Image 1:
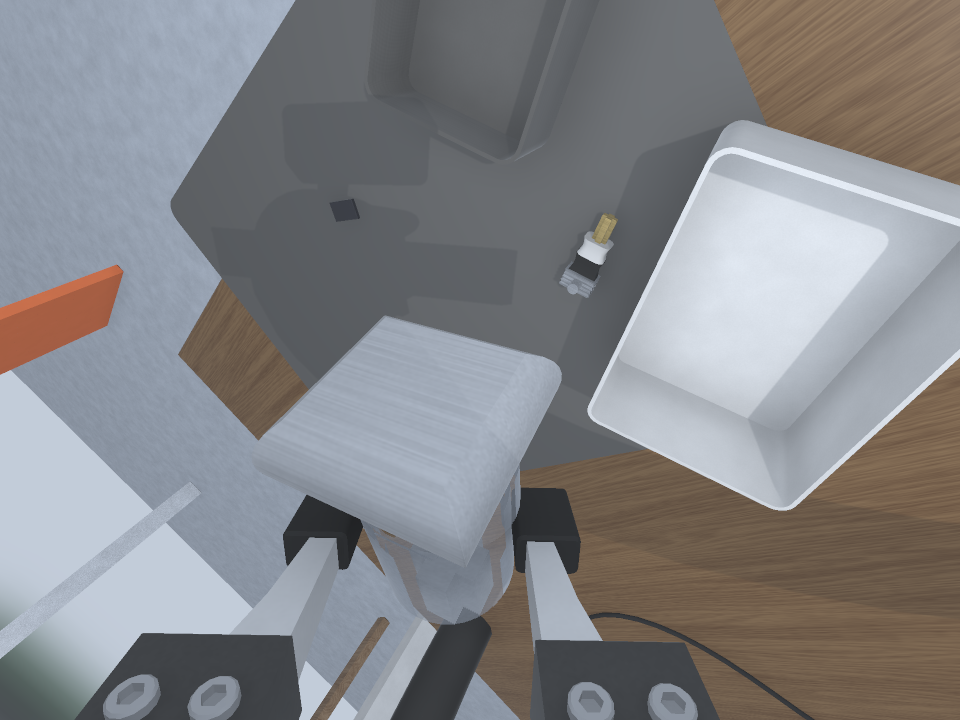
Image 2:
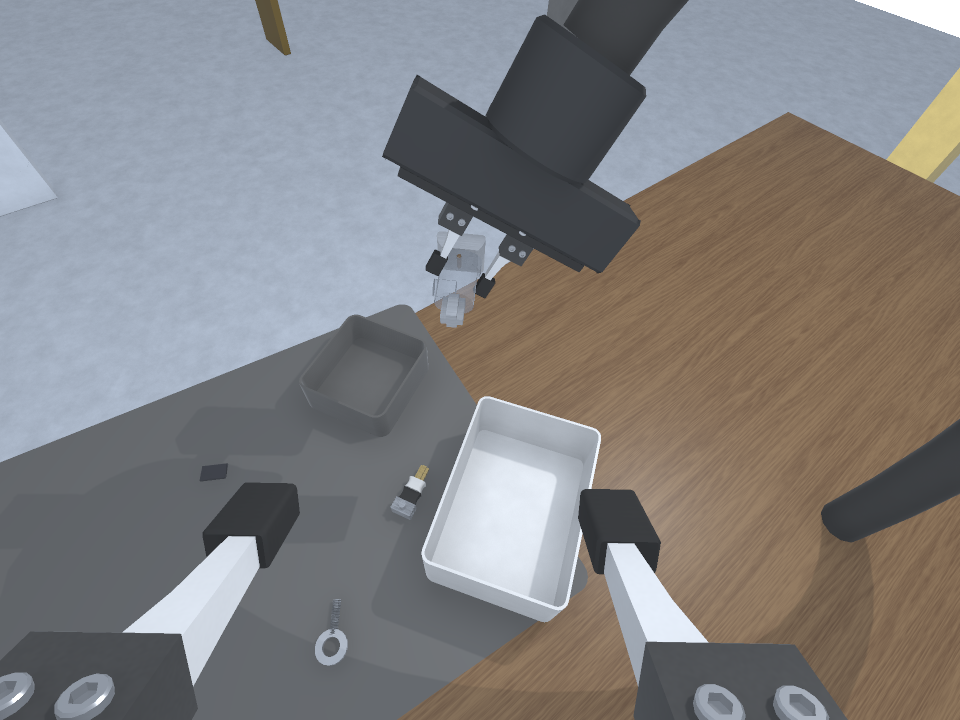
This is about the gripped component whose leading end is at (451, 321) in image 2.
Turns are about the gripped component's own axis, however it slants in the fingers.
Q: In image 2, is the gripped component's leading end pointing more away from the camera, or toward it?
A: Toward
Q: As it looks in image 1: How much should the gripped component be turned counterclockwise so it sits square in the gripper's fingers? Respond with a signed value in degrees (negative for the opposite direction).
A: 26
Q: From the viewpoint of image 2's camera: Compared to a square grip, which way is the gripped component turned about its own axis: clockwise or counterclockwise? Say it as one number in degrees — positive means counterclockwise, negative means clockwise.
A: 26
